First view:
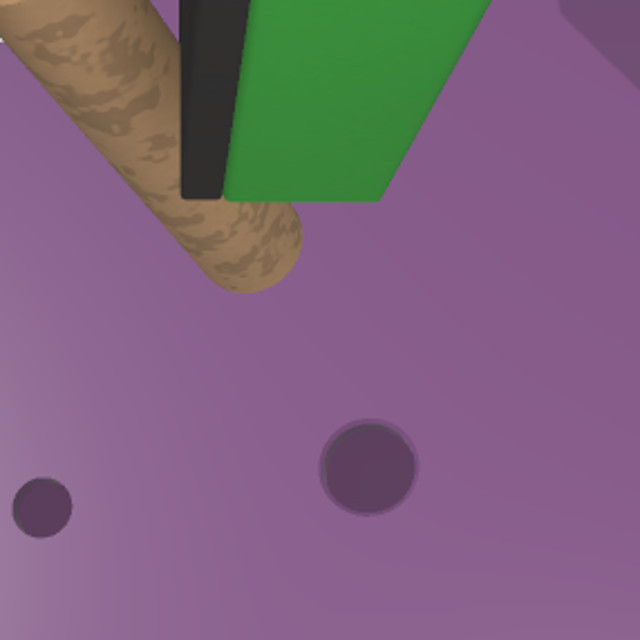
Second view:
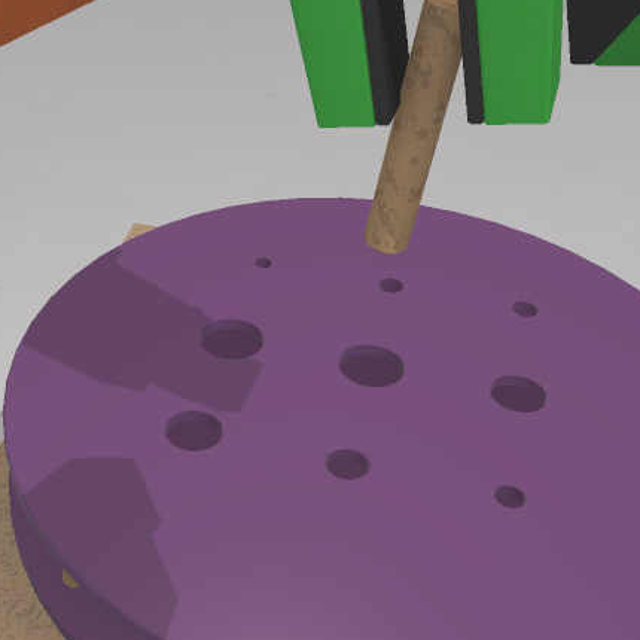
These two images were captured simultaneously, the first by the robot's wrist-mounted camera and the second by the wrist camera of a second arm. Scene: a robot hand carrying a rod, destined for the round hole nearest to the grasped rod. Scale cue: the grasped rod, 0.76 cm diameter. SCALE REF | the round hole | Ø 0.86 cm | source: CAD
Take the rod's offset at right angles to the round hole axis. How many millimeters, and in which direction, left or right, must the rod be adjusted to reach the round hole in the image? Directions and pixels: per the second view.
1.7 mm, left

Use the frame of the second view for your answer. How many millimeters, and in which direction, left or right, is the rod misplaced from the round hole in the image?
1.7 mm, right

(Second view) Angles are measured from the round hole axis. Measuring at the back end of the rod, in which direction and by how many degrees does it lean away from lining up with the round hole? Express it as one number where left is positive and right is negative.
-6°

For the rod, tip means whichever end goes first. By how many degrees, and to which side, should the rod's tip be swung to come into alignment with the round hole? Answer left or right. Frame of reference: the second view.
6 degrees, right

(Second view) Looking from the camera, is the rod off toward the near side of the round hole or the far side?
Near side

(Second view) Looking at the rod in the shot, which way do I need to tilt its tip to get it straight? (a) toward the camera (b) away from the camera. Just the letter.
a

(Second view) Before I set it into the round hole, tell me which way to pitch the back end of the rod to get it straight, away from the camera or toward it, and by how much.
Away from the camera by 3°
